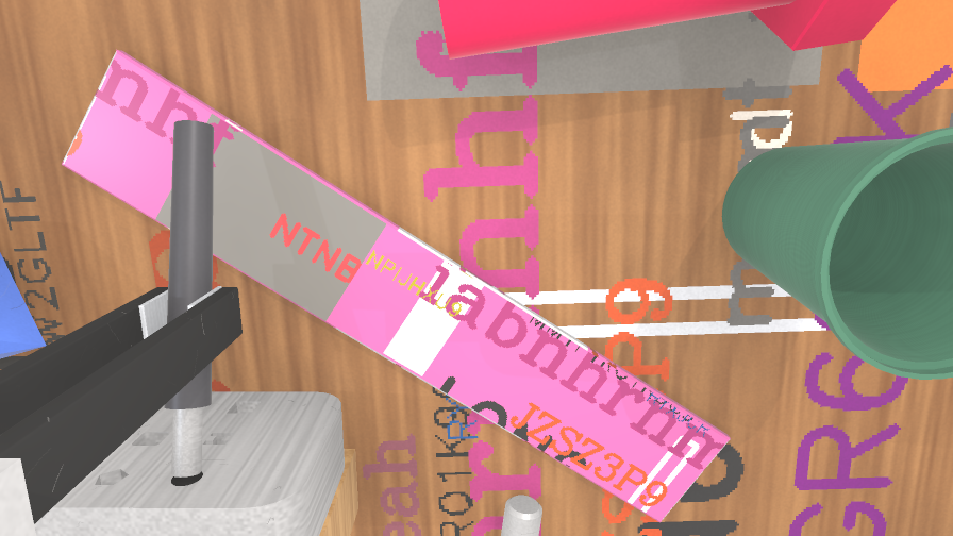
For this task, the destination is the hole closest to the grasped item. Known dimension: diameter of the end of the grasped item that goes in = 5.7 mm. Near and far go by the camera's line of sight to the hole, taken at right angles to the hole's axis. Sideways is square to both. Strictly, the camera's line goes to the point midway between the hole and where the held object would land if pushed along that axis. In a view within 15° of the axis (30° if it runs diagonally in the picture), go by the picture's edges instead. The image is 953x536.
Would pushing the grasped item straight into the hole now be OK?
No. Tilt the grasped item's tail end 8° left and 15° towards the camera, pivoting on its leading end. Then slide it straight in.
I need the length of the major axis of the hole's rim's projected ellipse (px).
33
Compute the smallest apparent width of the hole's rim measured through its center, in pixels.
15
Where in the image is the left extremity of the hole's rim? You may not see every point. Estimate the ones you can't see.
(171,481)
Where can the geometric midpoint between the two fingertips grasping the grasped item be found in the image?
(200,309)
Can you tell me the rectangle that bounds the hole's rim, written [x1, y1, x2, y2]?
[171, 469, 203, 486]
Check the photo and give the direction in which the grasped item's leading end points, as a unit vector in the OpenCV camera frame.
[0.01, 1.00, -0.06]
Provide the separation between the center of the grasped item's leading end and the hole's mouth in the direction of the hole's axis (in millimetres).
1.0
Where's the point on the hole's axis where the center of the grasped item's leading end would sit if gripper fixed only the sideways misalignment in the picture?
(186,473)
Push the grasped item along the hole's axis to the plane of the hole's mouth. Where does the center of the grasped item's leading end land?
(187,477)
